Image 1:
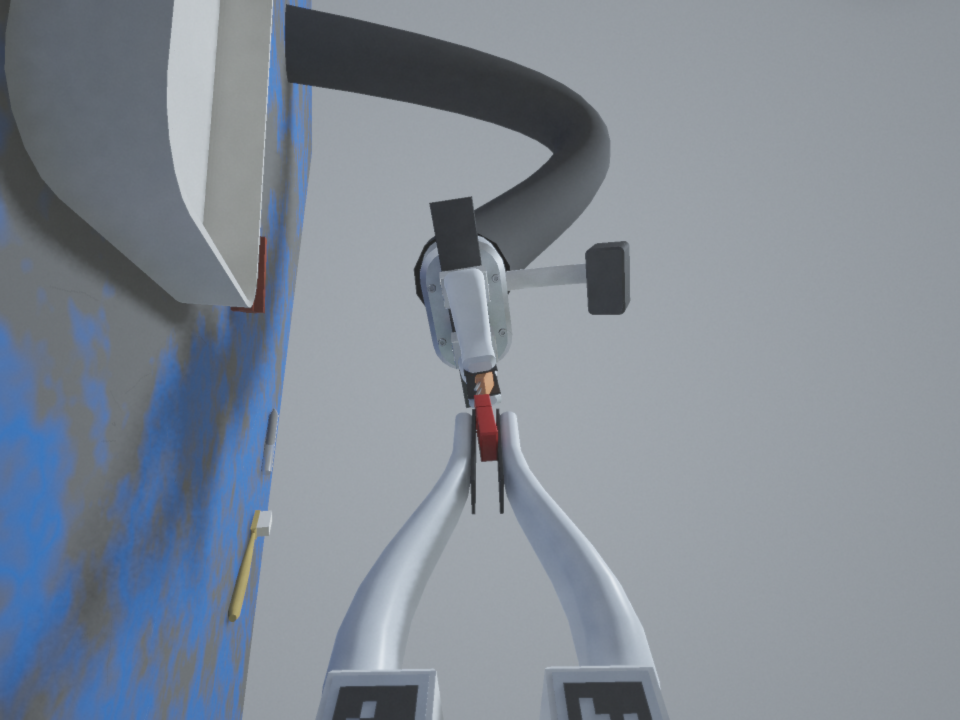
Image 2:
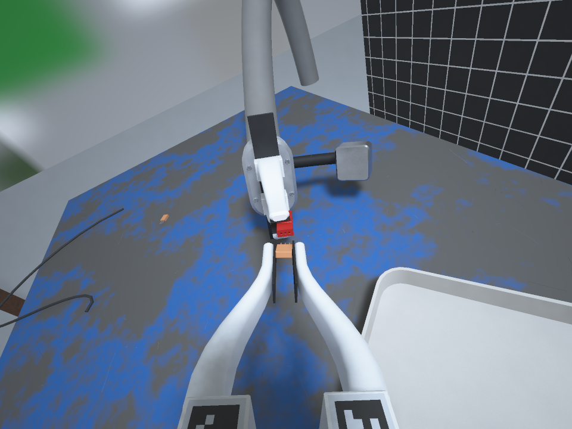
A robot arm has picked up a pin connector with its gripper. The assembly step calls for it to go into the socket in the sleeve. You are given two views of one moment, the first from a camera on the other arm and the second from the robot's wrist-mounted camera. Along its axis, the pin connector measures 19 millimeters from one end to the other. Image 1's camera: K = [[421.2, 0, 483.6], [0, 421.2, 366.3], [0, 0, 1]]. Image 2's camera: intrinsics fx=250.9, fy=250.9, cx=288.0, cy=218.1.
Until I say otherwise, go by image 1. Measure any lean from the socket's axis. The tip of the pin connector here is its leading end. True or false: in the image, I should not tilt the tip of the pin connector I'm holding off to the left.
True
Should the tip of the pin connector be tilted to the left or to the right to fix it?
The tip should be tilted to the right.
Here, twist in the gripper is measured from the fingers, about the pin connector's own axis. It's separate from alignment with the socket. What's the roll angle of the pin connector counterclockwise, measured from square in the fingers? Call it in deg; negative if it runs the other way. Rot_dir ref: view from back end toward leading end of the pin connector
-1
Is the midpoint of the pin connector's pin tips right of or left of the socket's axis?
left
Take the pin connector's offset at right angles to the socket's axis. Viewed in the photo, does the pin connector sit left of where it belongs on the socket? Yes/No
Yes
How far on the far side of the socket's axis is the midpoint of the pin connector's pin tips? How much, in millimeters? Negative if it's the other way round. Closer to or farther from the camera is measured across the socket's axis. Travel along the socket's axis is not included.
0.1
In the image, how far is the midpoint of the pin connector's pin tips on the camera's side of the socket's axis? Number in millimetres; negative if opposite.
-0.1
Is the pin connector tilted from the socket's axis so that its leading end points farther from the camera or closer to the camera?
closer
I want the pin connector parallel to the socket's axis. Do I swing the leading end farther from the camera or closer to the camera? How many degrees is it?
4° farther
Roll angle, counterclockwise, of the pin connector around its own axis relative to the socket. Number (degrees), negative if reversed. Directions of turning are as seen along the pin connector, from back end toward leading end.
-6
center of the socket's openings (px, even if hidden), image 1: (481, 407)
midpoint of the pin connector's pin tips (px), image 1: (476, 396)
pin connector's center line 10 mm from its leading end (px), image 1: (482, 384)
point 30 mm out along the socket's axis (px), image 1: (475, 371)
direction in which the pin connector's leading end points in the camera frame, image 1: [-0.24, 0.38, -0.89]
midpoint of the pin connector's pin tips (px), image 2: (285, 243)
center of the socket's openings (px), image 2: (285, 233)
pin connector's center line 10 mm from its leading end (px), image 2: (284, 248)
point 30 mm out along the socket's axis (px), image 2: (286, 265)
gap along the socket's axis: 8.8 mm
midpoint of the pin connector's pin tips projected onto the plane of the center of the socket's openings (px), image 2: (285, 234)
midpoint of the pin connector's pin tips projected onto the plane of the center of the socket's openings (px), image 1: (478, 408)
